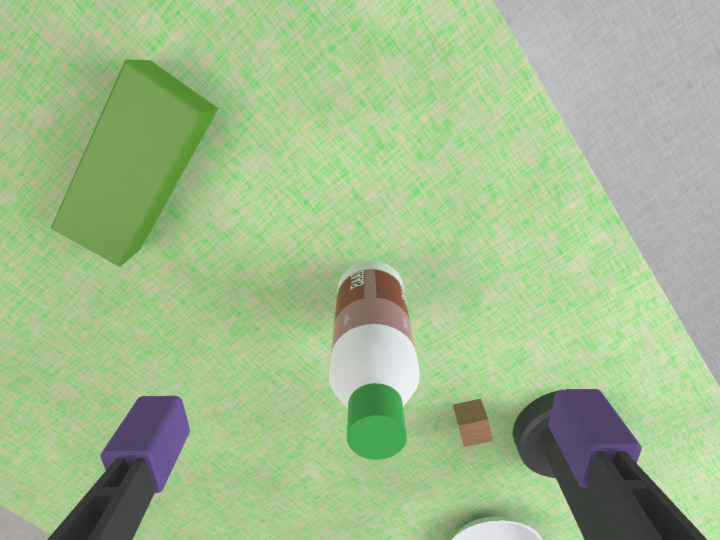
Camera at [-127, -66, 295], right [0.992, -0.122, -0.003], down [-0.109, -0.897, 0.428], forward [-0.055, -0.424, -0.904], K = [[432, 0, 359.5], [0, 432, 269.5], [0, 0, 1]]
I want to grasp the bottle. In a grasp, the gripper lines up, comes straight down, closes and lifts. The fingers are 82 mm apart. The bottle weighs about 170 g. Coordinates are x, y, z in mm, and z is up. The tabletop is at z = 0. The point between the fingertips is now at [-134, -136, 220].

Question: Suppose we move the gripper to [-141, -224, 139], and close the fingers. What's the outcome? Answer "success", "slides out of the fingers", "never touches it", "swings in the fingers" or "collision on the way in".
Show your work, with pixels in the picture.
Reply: Open fingertips: [288, 429] and [458, 426]
Their height above the table: 139 mm
Way in: clear.
The fingers overlap it by 8 mm from their tips.
Width at the pads: 27 mm
Once gripped, the pads press on it head-on.
Weight: about 170 g
Center of mass: [372, 336], 1 mm horizontally from the middle of where it's gripped
The pads can hold that.
Answer: success

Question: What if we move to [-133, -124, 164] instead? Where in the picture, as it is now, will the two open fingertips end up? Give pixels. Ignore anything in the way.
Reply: [241, 262] and [488, 257]

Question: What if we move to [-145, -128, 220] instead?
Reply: [131, 387] and [504, 381]

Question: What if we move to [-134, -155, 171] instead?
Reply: [254, 350] and [490, 346]

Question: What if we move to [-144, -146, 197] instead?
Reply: [191, 383] and [479, 378]

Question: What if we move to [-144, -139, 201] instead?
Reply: [180, 371] and [483, 366]

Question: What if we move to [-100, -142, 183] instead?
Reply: [347, 329] and [617, 324]

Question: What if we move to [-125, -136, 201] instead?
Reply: [248, 358] and [558, 352]

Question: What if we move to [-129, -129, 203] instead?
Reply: [222, 342] and [546, 336]
